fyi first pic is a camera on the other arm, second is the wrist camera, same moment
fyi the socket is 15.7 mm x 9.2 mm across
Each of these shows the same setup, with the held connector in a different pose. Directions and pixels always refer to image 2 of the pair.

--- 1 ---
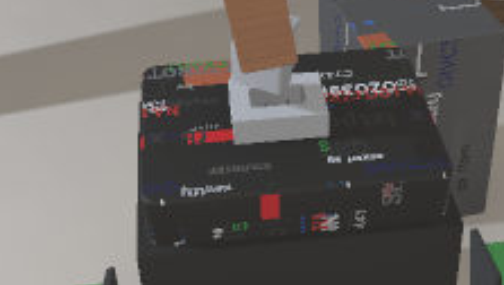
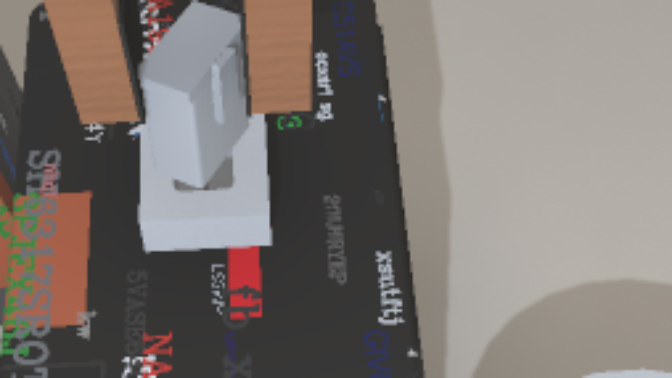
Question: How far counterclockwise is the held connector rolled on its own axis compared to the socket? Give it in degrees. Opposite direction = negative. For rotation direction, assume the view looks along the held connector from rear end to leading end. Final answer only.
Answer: -31
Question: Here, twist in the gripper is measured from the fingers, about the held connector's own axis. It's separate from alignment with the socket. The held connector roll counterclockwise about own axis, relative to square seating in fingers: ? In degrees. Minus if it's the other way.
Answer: -31
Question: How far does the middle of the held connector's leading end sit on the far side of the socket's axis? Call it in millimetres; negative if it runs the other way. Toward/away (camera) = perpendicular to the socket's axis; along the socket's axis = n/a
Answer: -4.4
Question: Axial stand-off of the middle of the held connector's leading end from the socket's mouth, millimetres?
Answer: 6.0 mm

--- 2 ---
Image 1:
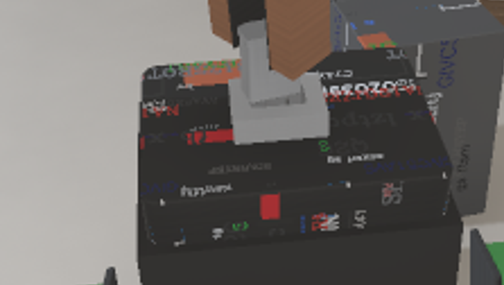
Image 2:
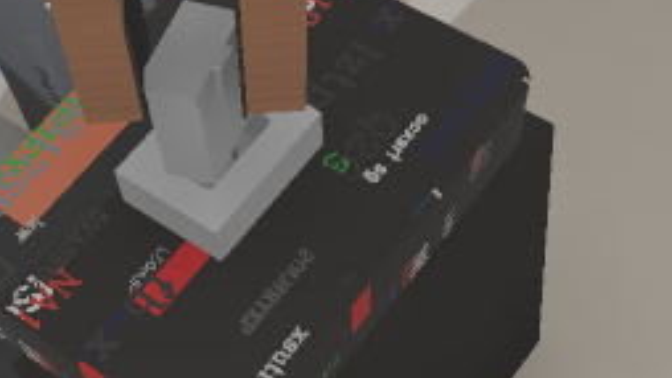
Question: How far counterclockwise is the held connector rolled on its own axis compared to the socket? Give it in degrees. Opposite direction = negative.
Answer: +15
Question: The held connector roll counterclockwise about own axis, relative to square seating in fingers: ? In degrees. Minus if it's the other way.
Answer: -24
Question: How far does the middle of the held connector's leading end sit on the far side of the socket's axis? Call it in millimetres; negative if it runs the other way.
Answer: -1.3
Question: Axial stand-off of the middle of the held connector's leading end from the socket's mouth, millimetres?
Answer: 2.0 mm

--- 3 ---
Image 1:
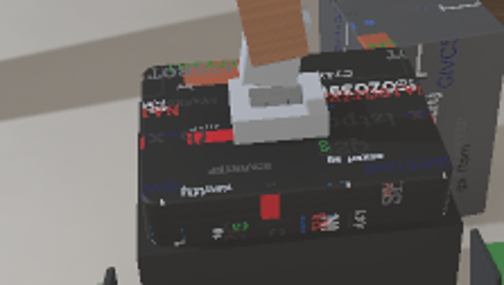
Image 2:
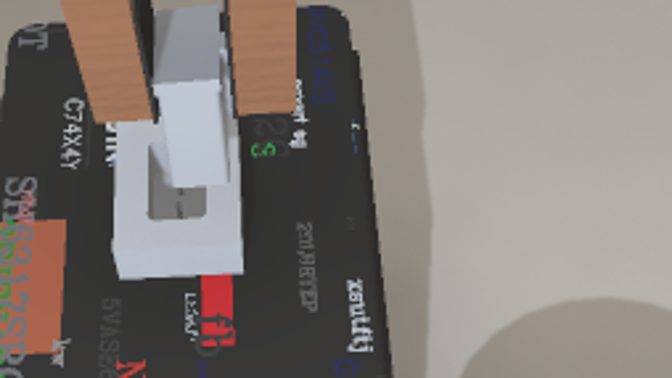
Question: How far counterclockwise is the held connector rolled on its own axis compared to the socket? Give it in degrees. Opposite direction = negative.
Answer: 0
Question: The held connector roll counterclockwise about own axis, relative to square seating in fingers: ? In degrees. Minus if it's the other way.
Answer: 0
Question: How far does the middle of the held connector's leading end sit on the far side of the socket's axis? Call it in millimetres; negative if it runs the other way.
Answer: -3.5
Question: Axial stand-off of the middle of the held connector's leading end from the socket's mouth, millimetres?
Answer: 9.9 mm

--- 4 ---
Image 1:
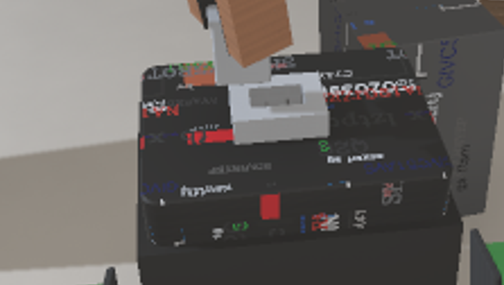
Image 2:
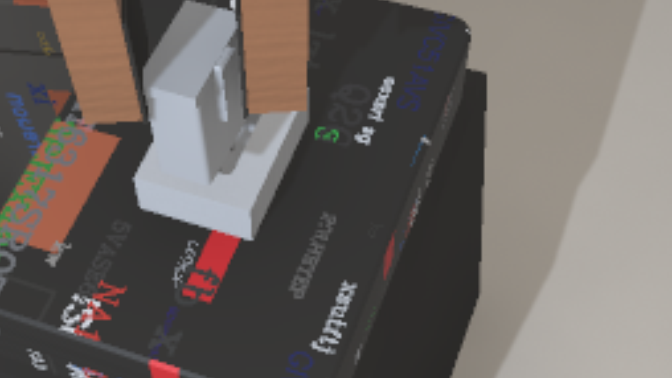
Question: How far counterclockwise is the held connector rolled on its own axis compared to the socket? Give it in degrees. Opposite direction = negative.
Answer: -2
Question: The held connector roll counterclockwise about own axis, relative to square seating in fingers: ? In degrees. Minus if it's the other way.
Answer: -25
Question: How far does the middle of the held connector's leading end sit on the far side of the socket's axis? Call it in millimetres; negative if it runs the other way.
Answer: -9.1
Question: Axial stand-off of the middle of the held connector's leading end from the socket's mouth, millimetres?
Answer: 8.9 mm

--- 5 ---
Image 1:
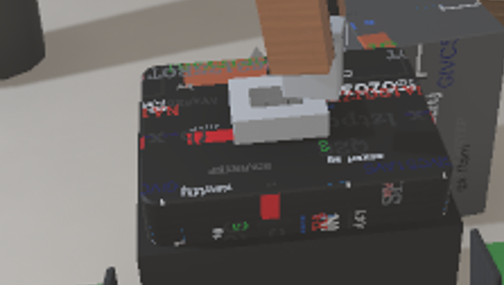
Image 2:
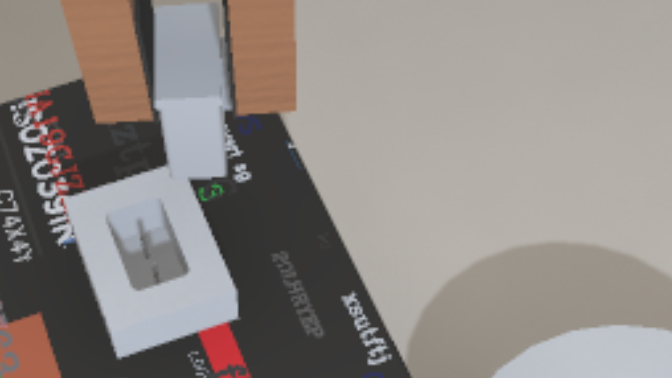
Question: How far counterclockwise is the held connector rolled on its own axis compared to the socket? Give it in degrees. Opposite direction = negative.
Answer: -18
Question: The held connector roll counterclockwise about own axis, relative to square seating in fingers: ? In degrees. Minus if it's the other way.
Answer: 0
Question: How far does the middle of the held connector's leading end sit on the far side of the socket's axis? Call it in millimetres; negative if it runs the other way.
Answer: +10.5
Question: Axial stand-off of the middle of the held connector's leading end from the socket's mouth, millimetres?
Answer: 10.1 mm

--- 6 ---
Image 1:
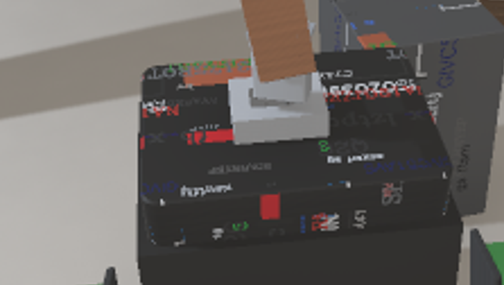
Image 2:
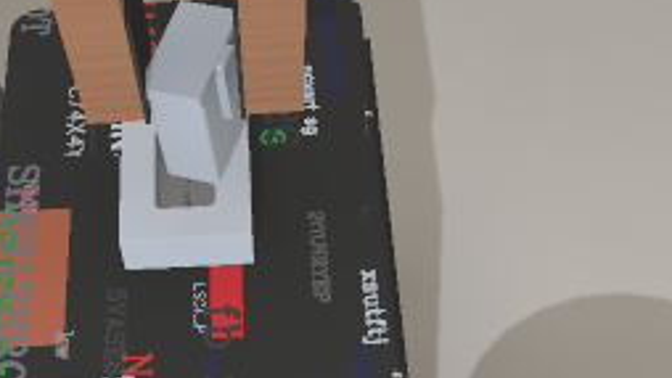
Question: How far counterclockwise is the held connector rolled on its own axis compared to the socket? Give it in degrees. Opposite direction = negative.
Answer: -21
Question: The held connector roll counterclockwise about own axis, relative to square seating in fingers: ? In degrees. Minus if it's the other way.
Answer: -21
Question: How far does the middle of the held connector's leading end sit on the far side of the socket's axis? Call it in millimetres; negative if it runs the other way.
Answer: +0.8
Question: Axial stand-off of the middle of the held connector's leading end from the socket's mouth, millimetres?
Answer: 4.1 mm
